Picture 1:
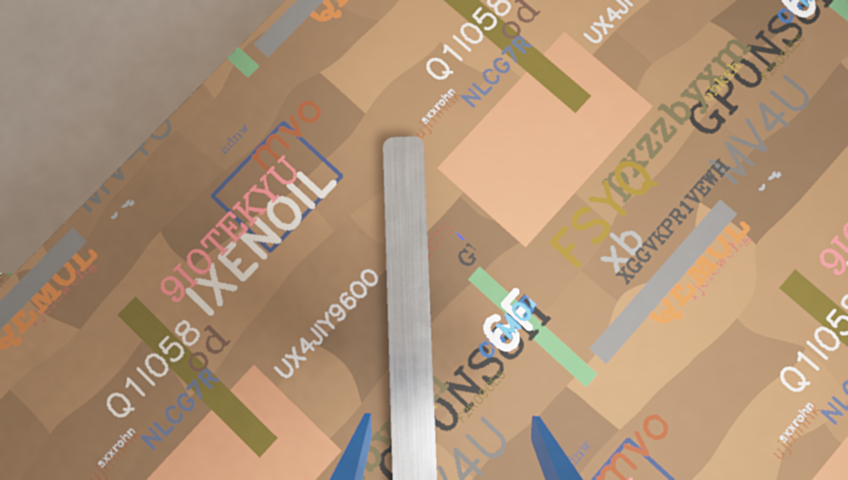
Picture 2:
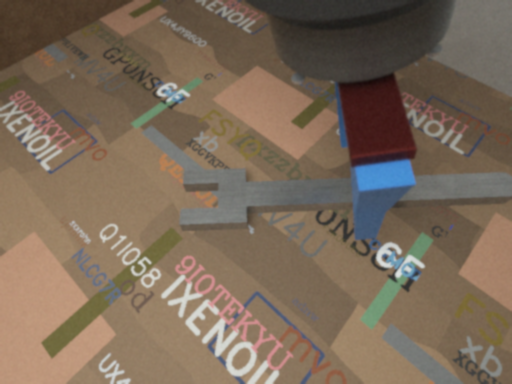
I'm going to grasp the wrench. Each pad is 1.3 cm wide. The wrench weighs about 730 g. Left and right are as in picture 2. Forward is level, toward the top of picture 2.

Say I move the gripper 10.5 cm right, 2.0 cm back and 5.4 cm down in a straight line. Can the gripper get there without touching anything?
No.
